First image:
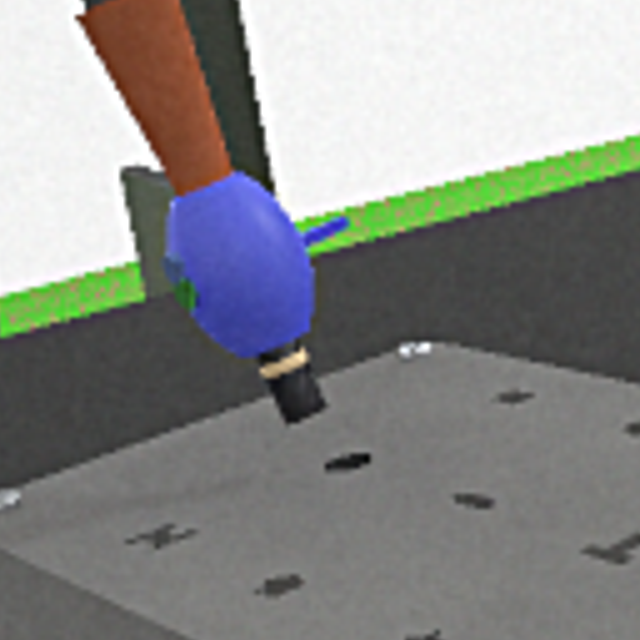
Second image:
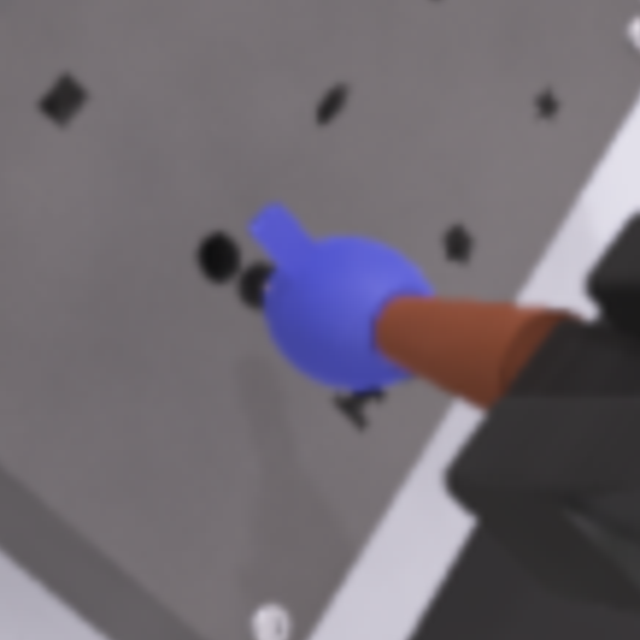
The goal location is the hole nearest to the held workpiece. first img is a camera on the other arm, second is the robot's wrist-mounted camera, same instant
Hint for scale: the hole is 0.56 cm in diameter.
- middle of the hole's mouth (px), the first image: [348, 462]
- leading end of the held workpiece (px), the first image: [306, 415]
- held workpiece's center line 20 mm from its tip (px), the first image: [234, 251]
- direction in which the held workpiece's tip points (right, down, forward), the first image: [0.37, 0.92, 0.15]
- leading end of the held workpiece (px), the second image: [257, 285]
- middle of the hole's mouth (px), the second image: [219, 258]
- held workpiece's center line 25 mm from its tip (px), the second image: [387, 324]
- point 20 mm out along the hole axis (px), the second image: [324, 235]
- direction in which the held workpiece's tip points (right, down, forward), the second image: [-0.59, -0.17, 0.79]
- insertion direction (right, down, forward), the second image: [-0.64, 0.08, 0.77]
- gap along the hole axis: 6.3 mm
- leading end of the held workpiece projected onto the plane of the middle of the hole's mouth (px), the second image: [226, 291]
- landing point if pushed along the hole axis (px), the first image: [316, 467]

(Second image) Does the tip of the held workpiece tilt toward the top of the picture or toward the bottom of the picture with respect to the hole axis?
up

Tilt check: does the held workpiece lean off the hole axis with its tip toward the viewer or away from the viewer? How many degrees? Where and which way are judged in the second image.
5° away

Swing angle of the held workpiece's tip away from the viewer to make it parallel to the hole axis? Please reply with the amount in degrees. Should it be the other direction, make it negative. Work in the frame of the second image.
-5

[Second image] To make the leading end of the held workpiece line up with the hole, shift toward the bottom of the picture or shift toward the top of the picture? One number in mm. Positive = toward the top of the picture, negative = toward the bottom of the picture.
3.6

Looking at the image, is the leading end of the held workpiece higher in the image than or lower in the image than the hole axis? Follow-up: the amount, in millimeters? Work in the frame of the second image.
3.6 mm lower

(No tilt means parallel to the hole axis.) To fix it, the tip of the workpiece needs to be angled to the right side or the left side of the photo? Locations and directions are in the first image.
It needs to be angled to the left side.

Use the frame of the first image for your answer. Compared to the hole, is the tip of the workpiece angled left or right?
Right.
